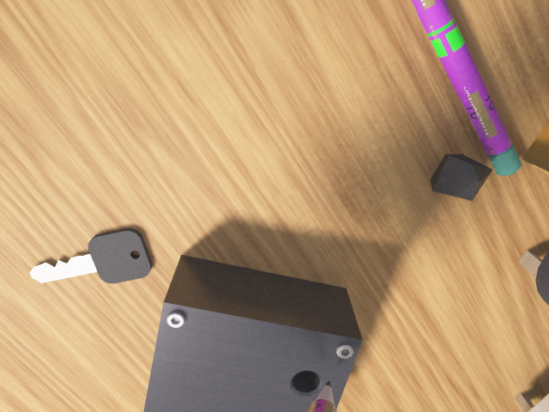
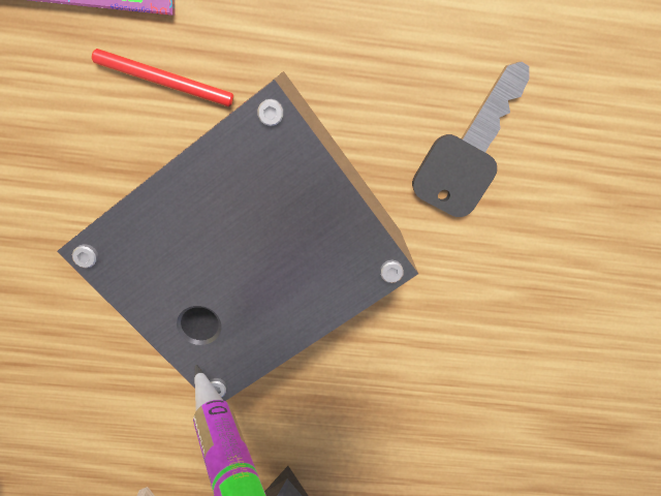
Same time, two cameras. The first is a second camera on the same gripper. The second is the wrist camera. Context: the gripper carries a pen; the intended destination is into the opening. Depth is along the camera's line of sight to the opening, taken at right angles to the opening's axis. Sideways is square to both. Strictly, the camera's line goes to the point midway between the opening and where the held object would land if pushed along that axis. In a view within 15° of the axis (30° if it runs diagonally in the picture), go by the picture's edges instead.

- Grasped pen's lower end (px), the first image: [328, 382]
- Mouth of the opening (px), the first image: [306, 383]
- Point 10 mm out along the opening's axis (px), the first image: [308, 403]
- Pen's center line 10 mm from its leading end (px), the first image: [326, 394]
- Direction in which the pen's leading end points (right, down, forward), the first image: [0.20, -0.06, 0.98]
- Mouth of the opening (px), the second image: [199, 325]
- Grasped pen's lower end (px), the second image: [196, 366]
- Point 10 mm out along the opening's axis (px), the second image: [191, 344]
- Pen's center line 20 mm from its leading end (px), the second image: [210, 409]
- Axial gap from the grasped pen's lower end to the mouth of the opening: 5.8 mm
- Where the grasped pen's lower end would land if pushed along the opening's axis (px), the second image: [200, 354]
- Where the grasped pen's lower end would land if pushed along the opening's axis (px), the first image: [326, 371]
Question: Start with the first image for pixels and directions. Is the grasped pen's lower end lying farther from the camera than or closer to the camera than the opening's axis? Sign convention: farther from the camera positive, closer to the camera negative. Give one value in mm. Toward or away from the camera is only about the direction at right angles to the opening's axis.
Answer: -4.7
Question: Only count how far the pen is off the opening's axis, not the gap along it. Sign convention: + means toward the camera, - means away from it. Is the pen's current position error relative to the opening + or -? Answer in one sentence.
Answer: The error is +.
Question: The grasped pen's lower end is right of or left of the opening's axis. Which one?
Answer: Right
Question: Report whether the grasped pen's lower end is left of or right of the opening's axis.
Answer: Right
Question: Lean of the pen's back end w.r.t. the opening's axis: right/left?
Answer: Left
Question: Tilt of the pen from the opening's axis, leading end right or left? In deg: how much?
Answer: 10° right
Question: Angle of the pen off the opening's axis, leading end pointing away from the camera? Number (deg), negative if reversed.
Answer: 20
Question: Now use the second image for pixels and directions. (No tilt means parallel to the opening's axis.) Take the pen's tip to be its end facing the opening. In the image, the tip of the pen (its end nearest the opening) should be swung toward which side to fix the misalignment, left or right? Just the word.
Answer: right
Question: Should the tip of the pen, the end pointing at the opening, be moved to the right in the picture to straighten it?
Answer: Yes
